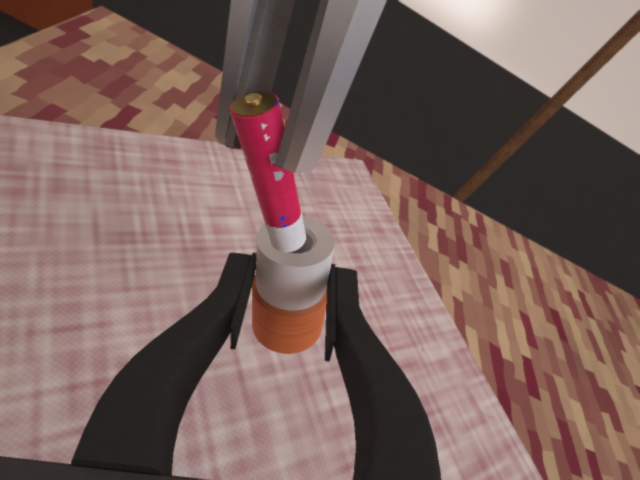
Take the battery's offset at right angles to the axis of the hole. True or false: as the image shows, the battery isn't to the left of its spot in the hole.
False
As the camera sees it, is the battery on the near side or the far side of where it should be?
the near side
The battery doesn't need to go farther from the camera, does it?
Yes, it does.
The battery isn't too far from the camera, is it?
No, it isn't.
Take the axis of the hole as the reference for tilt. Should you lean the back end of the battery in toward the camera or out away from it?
away
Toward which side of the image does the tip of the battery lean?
Right
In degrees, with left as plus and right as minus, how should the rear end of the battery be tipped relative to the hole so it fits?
-12.6°
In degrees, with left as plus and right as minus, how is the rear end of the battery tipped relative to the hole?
+12.6°
